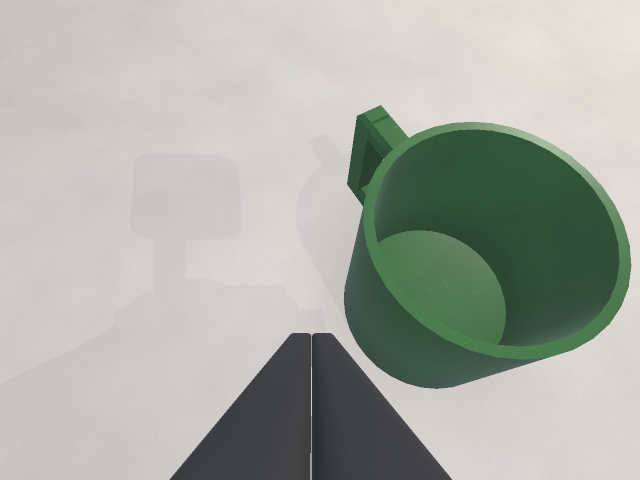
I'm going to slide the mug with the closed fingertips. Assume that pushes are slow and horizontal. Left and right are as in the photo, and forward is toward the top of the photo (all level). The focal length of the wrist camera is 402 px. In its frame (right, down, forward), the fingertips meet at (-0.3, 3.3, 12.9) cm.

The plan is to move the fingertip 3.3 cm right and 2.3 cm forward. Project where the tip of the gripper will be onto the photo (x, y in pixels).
(408, 273)

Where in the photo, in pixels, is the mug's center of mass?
(438, 266)

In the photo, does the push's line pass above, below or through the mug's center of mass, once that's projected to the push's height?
Through it

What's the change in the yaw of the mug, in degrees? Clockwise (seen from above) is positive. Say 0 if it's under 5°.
0

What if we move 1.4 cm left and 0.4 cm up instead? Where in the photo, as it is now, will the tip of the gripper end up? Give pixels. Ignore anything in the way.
(267, 338)

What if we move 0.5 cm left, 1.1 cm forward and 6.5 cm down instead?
(300, 345)

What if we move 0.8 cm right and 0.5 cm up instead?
(336, 338)

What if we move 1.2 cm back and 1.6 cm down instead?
(311, 386)

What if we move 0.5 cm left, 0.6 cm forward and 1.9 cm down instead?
(297, 336)

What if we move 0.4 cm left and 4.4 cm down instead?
(303, 362)
